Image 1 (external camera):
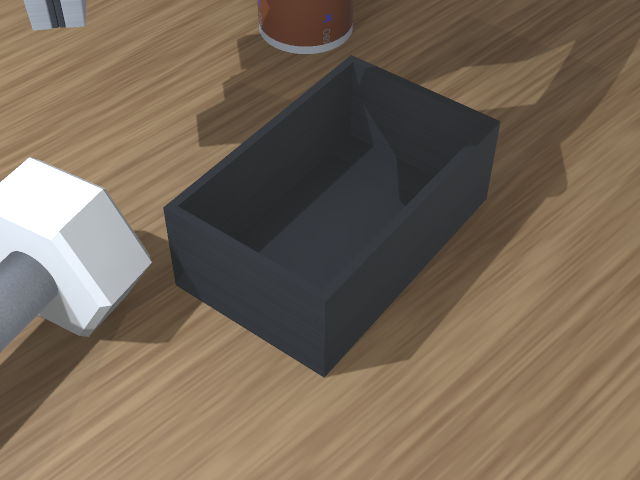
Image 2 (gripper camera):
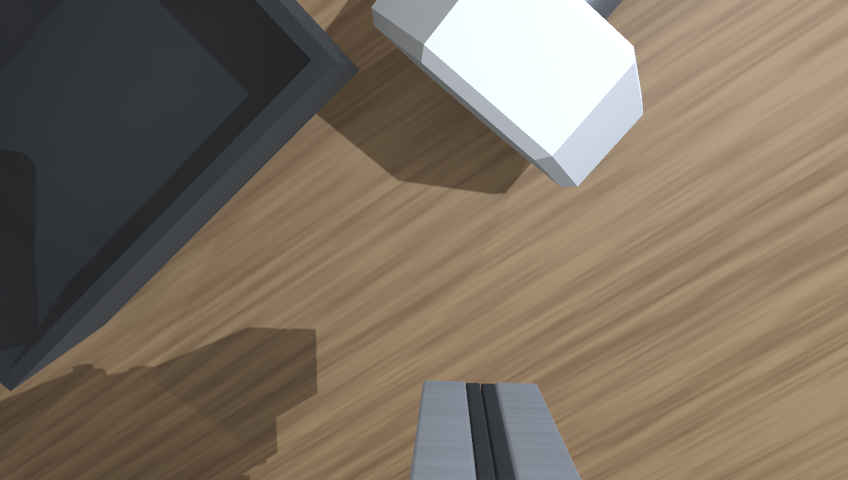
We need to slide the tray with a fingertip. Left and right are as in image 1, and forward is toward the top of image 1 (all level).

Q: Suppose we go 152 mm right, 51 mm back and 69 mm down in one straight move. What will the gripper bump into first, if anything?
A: The tray
